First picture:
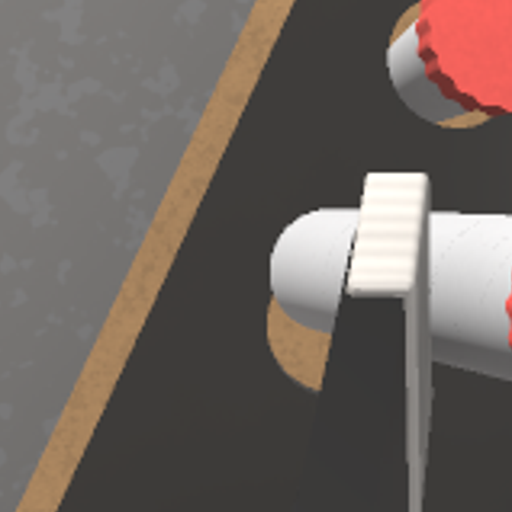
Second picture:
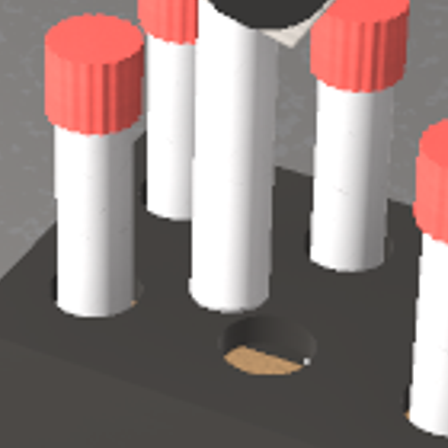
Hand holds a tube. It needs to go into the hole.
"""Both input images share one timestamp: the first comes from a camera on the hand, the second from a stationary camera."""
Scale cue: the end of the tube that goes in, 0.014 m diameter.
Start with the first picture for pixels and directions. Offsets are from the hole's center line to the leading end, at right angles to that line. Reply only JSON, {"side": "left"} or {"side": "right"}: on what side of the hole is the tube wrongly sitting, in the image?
{"side": "left"}
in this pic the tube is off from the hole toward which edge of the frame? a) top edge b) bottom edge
a
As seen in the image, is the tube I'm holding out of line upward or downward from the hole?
upward
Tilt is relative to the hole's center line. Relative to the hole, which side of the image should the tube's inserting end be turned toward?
Right
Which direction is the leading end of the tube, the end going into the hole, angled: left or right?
left
